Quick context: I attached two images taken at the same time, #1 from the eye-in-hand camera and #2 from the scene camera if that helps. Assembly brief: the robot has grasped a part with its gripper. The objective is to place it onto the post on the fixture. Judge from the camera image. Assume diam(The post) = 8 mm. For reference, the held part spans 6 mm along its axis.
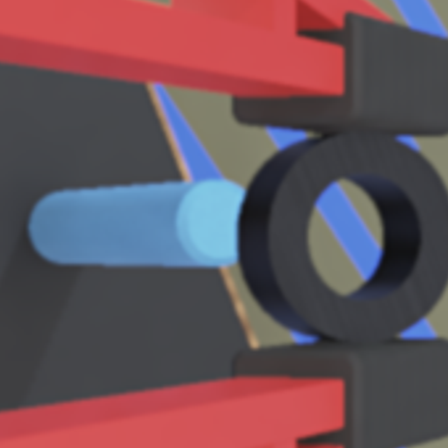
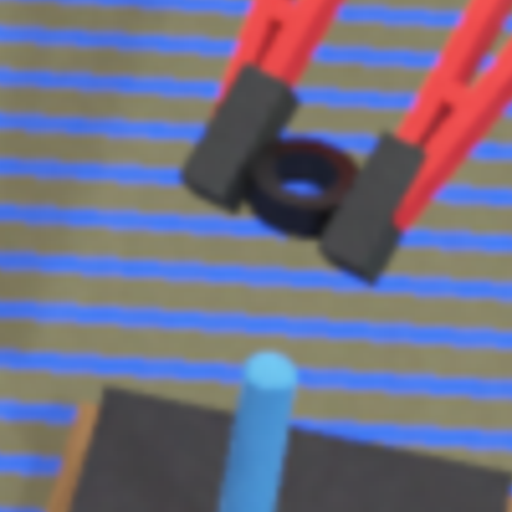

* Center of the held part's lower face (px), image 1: (328, 237)
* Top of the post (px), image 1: (220, 223)
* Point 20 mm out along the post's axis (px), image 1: (315, 220)
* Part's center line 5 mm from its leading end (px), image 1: (357, 237)
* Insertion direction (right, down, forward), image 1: [-0.49, 0.00, 0.87]
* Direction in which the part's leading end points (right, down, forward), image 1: [-0.49, 0.00, 0.87]
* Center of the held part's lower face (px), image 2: (300, 205)
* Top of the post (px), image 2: (271, 368)
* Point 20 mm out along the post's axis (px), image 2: (288, 267)
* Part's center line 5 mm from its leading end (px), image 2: (305, 179)
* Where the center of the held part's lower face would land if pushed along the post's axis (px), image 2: (274, 352)
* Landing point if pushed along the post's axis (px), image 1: (188, 238)

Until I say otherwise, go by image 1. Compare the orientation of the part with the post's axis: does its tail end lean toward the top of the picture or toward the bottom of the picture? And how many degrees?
0 degrees

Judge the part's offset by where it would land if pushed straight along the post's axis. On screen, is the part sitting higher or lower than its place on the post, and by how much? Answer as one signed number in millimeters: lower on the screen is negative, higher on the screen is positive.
-1.4 mm

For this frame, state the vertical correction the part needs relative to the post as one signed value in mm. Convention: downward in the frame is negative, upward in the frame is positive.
+1.4 mm

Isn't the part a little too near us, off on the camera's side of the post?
Yes

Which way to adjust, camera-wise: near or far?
Far.
